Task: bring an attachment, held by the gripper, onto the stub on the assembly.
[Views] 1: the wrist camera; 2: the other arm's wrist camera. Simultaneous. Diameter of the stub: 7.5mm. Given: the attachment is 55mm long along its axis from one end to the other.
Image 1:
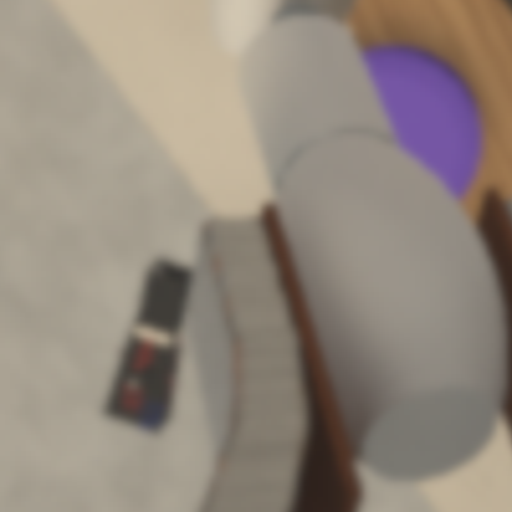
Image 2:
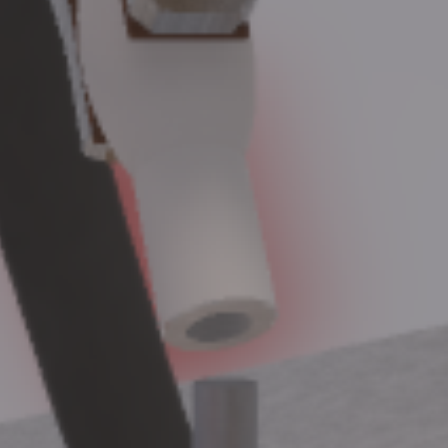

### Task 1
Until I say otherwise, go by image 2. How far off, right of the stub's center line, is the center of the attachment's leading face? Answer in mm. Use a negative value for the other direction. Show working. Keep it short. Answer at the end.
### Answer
Leading end at (220, 327), stub at (225, 382)
Gap along the axis ≈ 6.2 mm
Pushed straight on, it lands at (219, 380)
Its miss has a component of 6.1 px left
Scale that way ≈ 8.66 px/mm
Offset = 6.1 / 8.66 = 0.7 mm
So: -0.7

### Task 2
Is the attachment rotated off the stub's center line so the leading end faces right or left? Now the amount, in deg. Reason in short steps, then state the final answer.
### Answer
Leading end at (220, 327)
30 mm back along its center line: (176, 102)
If it were straight, that would be at (222, 58)
The difference has a component of 47.6 px left
At about 8.61 px/mm, that's 47.6 / 8.61 = 5.5 mm
Its tail end leans asin(5.5 / 30) = 11° that way, so its leading end points right
So: right, 11 degrees

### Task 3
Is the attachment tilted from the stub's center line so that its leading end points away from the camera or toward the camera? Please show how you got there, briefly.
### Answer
If it were straight, the attachment would be seen about 84° from end-on
It's seen about 113° from end-on
Its tail end leans 113 - 84 = 29° away from the camera, so its leading end points toward the camera
So: toward
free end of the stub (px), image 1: (301, 32)
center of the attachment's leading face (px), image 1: (297, 64)
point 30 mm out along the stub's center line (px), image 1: (207, 192)
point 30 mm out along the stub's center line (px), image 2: (228, 115)
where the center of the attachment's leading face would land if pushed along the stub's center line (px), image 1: (314, 34)

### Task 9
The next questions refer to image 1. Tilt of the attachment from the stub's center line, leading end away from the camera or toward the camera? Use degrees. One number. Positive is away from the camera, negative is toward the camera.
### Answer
+12

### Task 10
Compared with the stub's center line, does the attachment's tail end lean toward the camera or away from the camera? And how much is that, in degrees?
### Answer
toward, 12 degrees
